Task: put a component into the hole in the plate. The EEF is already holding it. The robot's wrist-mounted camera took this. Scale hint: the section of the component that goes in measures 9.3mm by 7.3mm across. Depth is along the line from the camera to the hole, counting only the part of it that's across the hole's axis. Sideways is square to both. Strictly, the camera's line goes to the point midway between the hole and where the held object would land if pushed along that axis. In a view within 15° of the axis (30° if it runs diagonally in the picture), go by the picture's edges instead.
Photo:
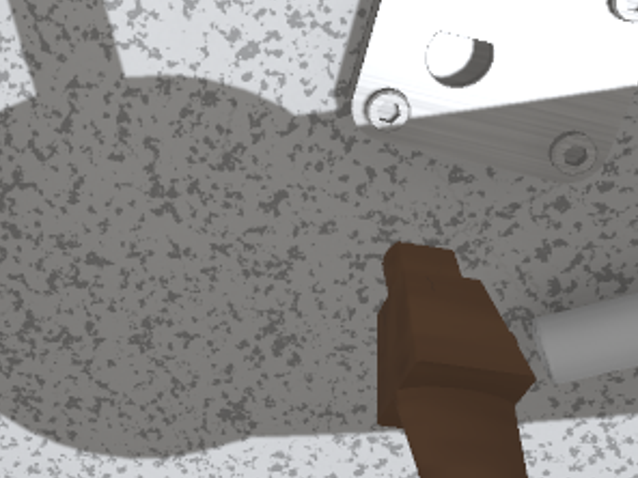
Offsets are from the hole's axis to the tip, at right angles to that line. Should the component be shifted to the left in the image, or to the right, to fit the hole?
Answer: It should be shifted to the right.

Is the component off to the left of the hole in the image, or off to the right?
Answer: It's off to the left.

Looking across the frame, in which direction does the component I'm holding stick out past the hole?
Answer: To the left.

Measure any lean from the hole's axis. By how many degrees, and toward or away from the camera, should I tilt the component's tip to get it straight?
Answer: 20 degrees, away from the camera.

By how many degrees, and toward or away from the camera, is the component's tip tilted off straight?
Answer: 20 degrees, toward the camera.

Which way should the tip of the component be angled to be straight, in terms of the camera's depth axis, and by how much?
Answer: Away from the camera, 20°

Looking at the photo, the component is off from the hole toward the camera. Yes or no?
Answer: No

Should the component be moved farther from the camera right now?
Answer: No

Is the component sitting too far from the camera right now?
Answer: Yes
